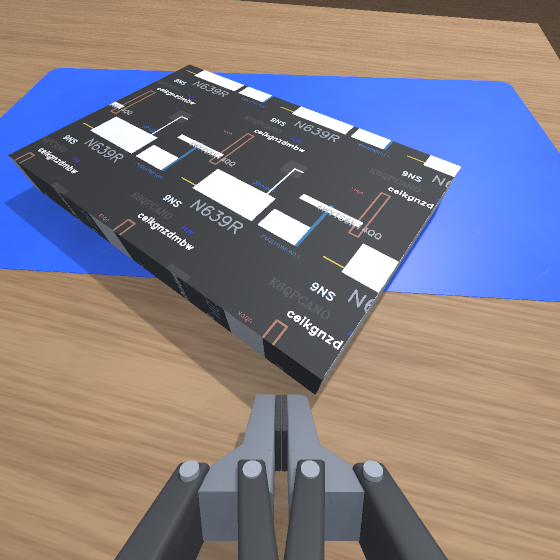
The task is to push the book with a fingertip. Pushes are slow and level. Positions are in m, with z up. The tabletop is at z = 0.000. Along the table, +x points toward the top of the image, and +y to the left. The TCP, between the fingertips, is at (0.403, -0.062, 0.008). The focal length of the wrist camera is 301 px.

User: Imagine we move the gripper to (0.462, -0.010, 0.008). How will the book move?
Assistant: It slides along with almost no turn.
